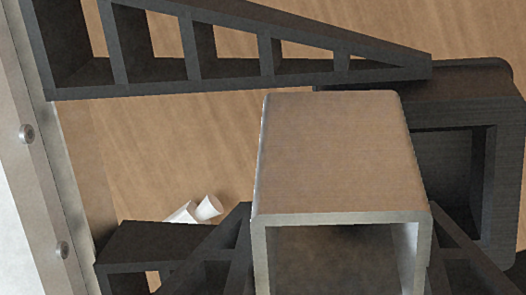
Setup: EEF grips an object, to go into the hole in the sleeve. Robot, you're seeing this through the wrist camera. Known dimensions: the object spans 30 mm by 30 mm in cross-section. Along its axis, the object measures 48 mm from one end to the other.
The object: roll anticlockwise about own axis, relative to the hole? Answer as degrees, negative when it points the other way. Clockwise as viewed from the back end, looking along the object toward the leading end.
-3
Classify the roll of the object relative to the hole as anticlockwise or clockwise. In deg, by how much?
Clockwise, 3°
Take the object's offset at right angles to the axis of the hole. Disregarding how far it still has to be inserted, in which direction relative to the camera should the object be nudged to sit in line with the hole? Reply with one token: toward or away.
away
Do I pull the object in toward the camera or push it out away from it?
Push it out away from the camera, 14.8 mm.
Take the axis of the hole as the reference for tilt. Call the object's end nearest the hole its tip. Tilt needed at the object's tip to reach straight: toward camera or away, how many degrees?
Away, 4°
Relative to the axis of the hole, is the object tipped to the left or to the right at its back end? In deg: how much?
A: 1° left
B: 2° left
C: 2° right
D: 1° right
C
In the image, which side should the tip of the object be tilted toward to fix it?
Right
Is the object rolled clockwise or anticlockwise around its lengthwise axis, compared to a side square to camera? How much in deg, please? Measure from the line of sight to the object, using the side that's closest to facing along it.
Clockwise, 3°
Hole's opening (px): (421, 194)
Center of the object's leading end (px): (332, 151)
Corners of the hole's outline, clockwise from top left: (354, 139), (488, 132), (481, 244), (360, 250)
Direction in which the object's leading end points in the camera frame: [-0.05, -0.56, 0.83]
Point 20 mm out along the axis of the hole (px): (430, 238)
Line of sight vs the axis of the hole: 30°
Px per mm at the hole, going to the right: 4.2
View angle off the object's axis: 29°
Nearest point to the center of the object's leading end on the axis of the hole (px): (421, 197)
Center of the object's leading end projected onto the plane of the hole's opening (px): (332, 148)
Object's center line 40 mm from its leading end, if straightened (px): (330, 246)
